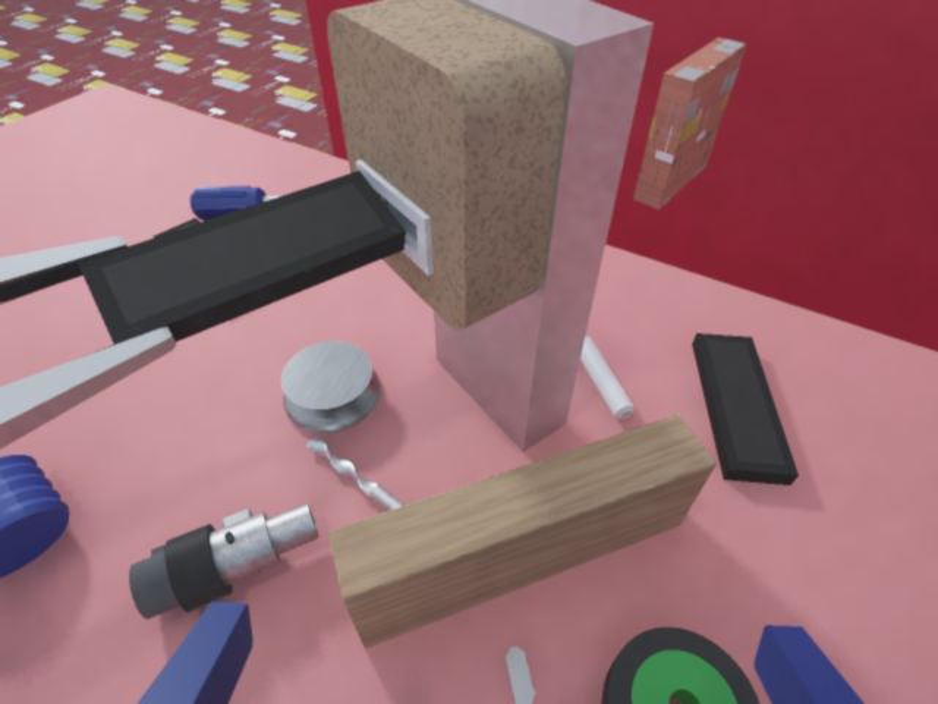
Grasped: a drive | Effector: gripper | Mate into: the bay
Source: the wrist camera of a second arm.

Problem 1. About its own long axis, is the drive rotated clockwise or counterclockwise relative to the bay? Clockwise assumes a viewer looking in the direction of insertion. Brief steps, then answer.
Across its leading end, its midline runs from (359, 180) to (405, 240)
Matched to the bay, that would run from (360, 189) to (405, 231)
So it's rolled about 15° clockwise
Answer: clockwise

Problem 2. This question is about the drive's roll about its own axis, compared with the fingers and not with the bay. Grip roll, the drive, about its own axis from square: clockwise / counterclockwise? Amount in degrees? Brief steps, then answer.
Across its leading end, its midline runs from (359, 180) to (405, 240)
Square in the fingers, that would run from (359, 180) to (405, 240)
So it's rolled about 0°
Answer: 0 degrees

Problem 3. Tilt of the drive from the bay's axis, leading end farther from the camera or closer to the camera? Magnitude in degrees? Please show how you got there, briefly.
If it were straight, the drive would be seen about 68° from end-on
It's seen about 69° from end-on
Its rear end leans 69 - 68 = 1° farther from the camera, so its leading end points closer to the camera
Answer: closer, 1 degree

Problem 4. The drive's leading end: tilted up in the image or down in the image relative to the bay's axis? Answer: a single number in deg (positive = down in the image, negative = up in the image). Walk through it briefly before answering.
Leading end at (381, 209)
50 mm back along its center line: (239, 261)
If it were straight, that would be at (240, 263)
The difference has a component of 2.3 px up in the image
At about 3.4 px/mm, that's 2.3 / 3.4 = 0.7 mm
Its rear end leans asin(0.7 / 50) = 1° that way, so its leading end points down in the image
Answer: 1

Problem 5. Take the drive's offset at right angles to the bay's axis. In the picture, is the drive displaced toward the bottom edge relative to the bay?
No

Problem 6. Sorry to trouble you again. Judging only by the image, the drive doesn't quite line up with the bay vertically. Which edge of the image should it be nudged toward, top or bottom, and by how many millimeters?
Bottom, 3.4 mm

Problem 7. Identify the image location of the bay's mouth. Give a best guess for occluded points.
(391, 217)

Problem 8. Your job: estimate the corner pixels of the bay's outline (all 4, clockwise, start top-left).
(364, 180), (416, 225), (418, 255), (369, 210)

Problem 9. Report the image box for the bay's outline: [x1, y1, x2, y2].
[364, 180, 418, 255]

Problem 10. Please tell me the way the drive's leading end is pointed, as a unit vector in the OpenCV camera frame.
[0.82, -0.42, 0.39]

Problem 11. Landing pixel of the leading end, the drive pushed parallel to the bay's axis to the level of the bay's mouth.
(385, 208)
